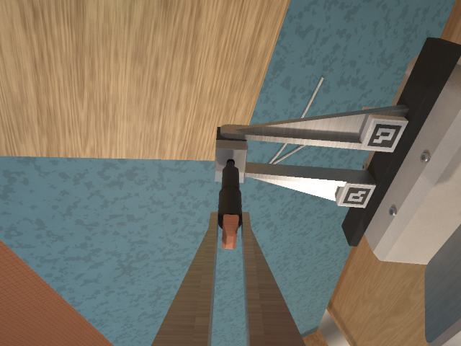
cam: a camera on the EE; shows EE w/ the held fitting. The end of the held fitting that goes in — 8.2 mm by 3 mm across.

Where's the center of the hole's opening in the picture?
(230, 166)
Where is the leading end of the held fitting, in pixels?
(230, 167)
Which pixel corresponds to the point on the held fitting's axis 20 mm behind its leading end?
(230, 193)
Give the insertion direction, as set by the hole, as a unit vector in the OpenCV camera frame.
[0.00, -0.59, 0.80]
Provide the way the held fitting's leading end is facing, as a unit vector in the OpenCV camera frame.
[0.00, -0.60, 0.80]
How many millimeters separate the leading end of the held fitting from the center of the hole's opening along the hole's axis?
0.2 mm
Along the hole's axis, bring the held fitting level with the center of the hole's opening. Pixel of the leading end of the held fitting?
(230, 167)
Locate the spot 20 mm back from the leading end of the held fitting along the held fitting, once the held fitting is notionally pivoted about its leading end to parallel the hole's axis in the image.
(230, 193)
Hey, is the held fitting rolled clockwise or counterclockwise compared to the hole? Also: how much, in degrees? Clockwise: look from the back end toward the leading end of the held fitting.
0°
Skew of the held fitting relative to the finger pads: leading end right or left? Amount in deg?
0°
